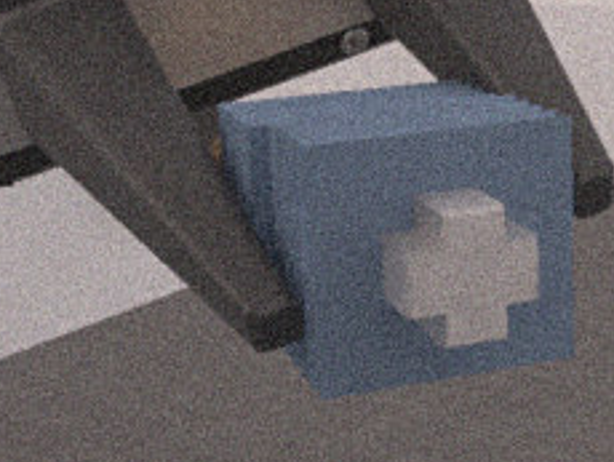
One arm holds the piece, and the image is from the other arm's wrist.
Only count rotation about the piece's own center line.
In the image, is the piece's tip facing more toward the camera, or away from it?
Toward

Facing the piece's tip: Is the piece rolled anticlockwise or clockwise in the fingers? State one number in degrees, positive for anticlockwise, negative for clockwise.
-15

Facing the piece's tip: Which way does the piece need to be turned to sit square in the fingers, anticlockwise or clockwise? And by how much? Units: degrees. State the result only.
Anticlockwise, 15°
